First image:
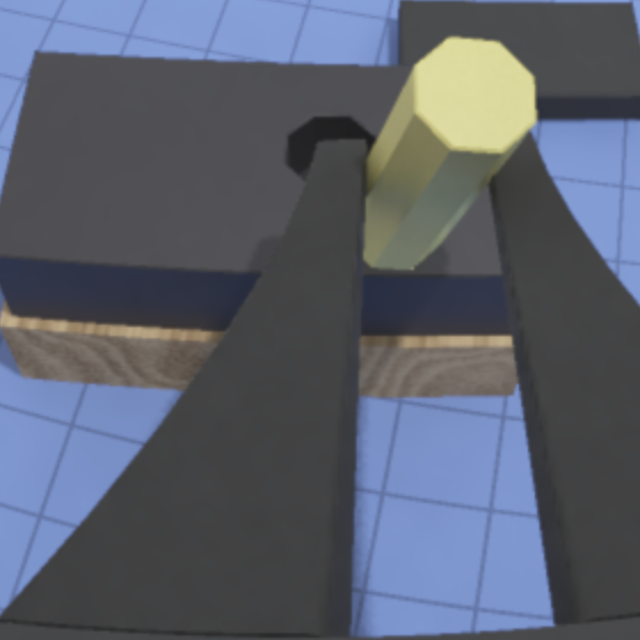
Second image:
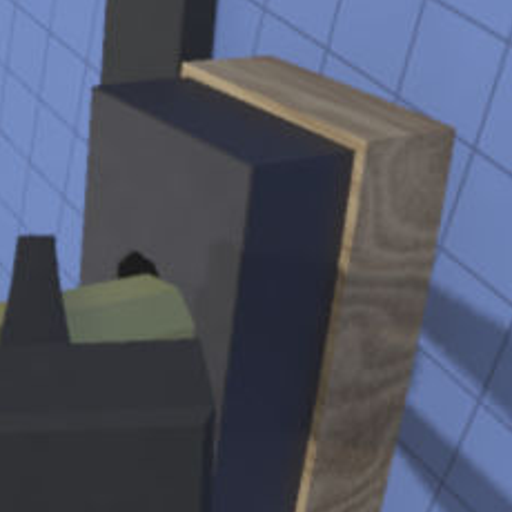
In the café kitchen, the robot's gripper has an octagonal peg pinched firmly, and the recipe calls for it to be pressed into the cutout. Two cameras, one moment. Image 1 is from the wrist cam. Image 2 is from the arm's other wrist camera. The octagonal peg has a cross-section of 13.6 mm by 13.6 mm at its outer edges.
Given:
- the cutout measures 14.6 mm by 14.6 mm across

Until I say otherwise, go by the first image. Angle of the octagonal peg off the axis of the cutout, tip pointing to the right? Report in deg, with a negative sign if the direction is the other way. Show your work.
Tip at (391, 224)
30 mm back along its center line: (439, 150)
If it were straight, that would be at (402, 95)
The difference has a component of 38.7 px to the right
At about 8.13 px/mm, that's 38.7 / 8.13 = 4.8 mm
Its rear end leans asin(4.8 / 30) = 9° that way, so its tip points to the left
Final answer: -9
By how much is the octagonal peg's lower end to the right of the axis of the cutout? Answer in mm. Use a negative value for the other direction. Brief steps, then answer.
Tip at (391, 224), cutout at (331, 149)
Gap along the axis ≈ 13.9 mm
Pushed straight in, it lands at (387, 273)
Its miss has a component of 60.9 px to the right
Scale that way ≈ 6.35 px/mm
Offset = 60.9 / 6.35 = 9.6 mm
Final answer: 9.6
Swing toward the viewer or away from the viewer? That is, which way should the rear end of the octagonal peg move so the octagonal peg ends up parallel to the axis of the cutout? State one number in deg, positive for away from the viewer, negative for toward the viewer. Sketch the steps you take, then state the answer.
Tip at (391, 224)
30 mm back along its center line: (439, 150)
If it were straight, that would be at (402, 95)
The difference has a component of 47.2 px toward the viewer
At about 6.36 px/mm, that's 47.2 / 6.36 = 7.4 mm
Its rear end leans asin(7.4 / 30) = 14° that way, so its tip points away from the viewer
Final answer: 14
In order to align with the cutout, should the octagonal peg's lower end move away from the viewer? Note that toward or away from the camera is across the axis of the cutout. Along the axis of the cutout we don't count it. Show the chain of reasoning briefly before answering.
The first image: tip at (391, 224), cutout at (331, 149)
The second image: tip at (154, 325), cutout at (139, 297)
Let g be the gap along the axis, d the offset away from the first image's camera, and s the offset to the right in the first image
s ≈ 9.6 mm
In the first image it looks -10.8 mm out along the axis: 0.59 g + 0.8 d - 0.03 s = -10.8
In the second image it looks -1.3 mm out along the axis: 0.85 g + 0.45 d - 0.28 s = -1.3
Solving: g = 14.1 mm, d = -23.5 mm
Final answer: Yes
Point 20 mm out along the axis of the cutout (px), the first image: (332, 72)
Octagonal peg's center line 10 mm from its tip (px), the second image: (107, 337)
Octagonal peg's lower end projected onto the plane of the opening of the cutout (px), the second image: (232, 307)
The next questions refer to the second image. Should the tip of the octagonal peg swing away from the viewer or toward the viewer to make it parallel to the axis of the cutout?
Toward
